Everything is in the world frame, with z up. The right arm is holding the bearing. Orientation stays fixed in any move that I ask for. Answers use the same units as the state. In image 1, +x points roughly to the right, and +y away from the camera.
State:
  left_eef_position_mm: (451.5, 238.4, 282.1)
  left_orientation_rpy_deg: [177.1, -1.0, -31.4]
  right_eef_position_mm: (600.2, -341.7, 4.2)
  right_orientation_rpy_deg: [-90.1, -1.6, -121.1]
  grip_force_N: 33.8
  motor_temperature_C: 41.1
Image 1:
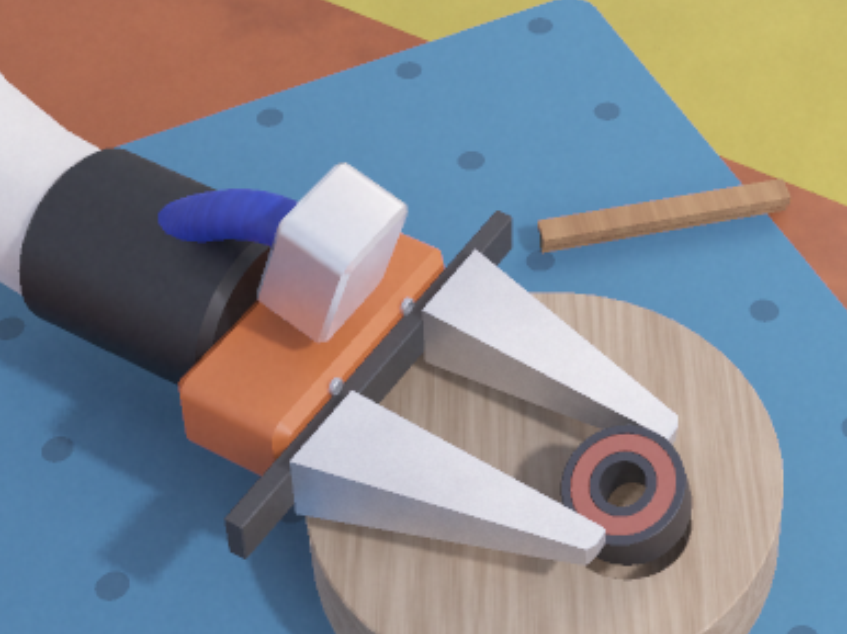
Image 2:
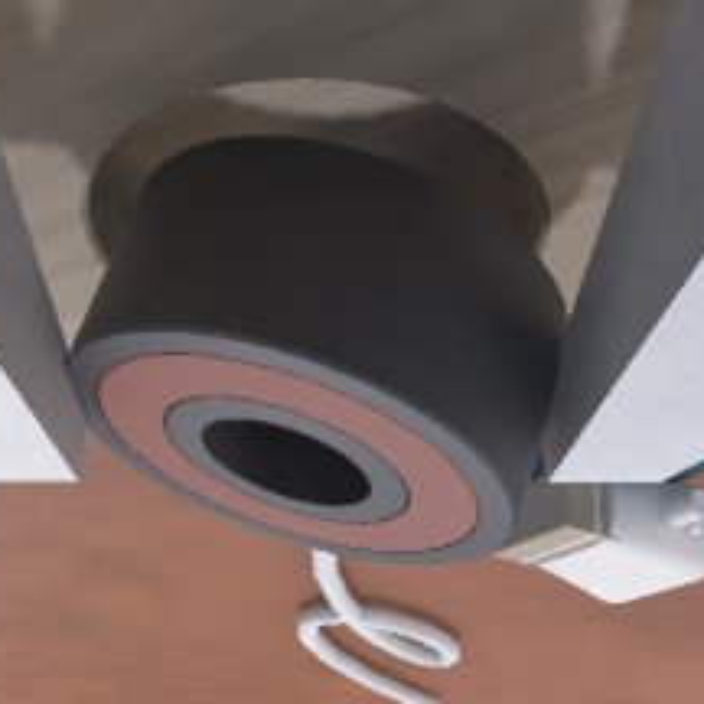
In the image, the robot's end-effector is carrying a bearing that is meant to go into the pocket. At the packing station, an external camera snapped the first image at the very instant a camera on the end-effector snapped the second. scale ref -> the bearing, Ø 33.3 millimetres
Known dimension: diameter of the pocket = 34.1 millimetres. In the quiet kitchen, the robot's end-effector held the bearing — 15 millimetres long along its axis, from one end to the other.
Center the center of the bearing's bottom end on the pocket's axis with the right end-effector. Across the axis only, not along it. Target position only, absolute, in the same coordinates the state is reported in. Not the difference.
(599.1, -344.1, 4.2)
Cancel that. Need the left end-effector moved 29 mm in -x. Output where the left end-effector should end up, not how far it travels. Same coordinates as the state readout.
(422.5, 238.4, 282.1)
